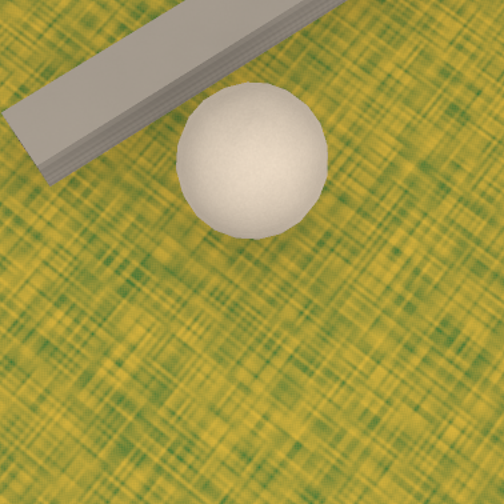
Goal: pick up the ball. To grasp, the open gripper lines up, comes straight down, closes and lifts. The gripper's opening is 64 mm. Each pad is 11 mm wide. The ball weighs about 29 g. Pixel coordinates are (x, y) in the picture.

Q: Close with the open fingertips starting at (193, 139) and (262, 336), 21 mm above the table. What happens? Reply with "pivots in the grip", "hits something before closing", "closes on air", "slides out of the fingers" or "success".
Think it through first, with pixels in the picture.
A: Way in: a finger hits the ball at (207, 106).
Answer: hits something before closing
